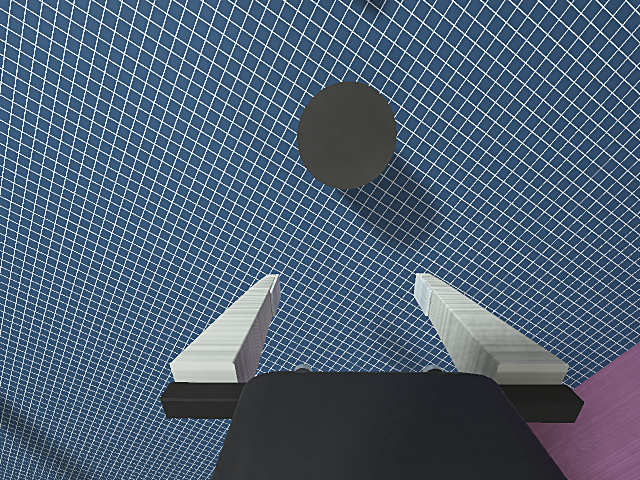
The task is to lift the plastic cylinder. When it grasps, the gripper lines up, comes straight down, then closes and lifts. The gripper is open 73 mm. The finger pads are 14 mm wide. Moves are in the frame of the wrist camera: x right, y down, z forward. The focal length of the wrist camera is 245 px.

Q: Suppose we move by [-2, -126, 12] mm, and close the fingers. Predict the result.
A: The fingers miss it, and close on air.
